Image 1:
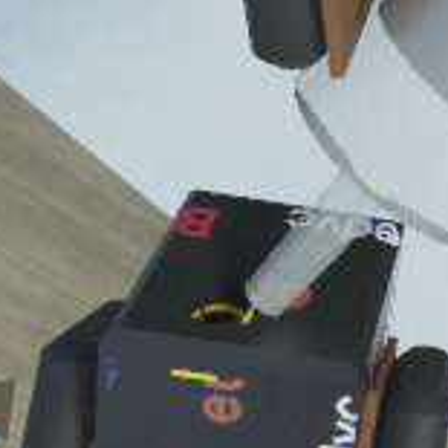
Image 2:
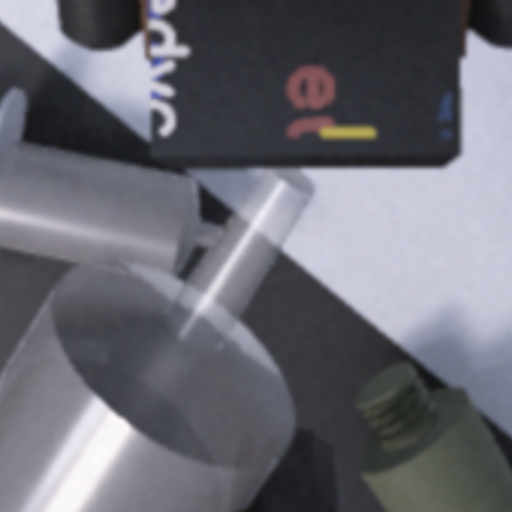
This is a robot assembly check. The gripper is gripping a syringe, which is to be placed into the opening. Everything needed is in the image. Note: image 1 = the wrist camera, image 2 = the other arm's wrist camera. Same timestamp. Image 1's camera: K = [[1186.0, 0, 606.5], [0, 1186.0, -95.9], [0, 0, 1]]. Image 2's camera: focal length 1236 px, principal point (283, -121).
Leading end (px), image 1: (263, 298)
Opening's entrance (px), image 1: (219, 302)
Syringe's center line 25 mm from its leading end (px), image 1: (434, 110)
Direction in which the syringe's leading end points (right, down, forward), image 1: [-0.67, 0.74, 0.08]
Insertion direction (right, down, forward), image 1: [-0.18, 0.92, 0.34]
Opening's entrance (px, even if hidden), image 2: (343, 155)
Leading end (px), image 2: (292, 176)
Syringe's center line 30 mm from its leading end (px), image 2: (113, 452)
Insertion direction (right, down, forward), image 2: [-0.01, -1.00, 0.03]
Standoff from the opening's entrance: 2 mm
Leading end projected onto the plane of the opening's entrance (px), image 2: (292, 156)
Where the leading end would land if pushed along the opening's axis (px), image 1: (262, 311)
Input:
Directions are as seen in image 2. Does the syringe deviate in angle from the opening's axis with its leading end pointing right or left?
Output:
Right
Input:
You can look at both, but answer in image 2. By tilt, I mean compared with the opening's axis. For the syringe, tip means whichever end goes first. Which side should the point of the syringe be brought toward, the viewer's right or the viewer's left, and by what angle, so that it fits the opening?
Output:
The viewer's left, 32°
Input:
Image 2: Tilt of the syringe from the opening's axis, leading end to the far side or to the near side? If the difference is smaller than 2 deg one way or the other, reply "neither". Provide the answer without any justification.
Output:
Near side
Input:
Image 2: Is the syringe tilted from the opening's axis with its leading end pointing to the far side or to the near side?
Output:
Near side
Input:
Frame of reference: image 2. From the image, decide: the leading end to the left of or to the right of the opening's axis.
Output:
Left
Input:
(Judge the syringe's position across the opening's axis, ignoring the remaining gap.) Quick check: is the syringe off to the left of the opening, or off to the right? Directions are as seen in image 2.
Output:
It's off to the left.
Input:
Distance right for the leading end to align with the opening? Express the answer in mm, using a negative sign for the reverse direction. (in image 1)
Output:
-4
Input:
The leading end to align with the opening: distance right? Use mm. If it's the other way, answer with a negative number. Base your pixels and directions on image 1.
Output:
-4
